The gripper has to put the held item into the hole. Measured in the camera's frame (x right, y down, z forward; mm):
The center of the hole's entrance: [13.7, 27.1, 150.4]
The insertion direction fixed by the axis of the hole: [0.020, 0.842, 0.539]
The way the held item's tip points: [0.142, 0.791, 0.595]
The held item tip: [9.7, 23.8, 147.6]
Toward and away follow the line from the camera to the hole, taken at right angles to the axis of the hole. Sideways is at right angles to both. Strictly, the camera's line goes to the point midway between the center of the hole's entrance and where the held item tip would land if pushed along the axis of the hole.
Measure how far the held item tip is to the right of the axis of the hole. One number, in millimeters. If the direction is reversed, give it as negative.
-3.8

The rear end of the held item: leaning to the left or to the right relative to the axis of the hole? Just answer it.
left

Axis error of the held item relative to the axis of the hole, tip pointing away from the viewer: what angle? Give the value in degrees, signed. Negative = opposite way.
5

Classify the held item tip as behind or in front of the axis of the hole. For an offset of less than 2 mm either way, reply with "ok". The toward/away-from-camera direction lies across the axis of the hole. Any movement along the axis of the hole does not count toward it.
ok
